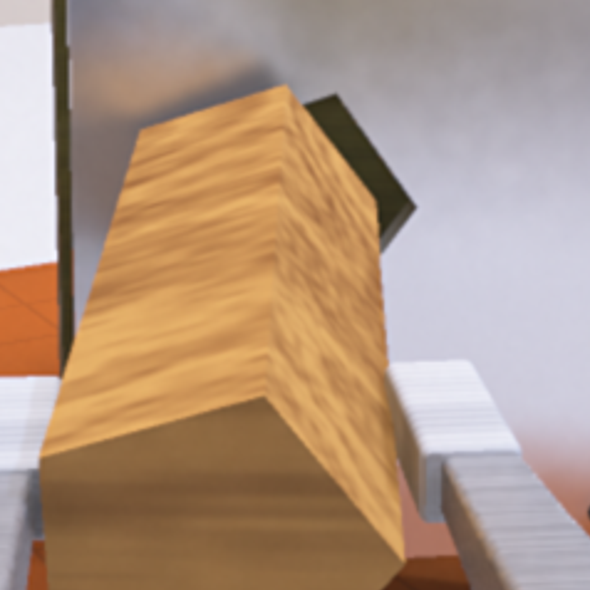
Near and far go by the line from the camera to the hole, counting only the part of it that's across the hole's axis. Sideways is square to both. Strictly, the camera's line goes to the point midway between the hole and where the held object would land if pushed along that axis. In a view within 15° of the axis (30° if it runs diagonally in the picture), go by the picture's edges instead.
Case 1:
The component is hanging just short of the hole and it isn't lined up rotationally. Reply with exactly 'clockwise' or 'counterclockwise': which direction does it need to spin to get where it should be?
clockwise

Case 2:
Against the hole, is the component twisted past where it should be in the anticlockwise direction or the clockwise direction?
anticlockwise

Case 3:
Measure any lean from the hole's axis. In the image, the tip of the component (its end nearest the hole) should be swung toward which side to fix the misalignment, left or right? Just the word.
left

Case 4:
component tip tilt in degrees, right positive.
13

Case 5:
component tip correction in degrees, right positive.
-13

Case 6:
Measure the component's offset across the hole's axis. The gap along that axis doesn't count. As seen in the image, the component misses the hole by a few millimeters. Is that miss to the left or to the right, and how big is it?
To the left, 5 mm

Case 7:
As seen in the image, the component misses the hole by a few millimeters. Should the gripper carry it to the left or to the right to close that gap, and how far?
To the right, 5 mm

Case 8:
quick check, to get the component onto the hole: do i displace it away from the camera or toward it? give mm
away from the camera, 6 mm
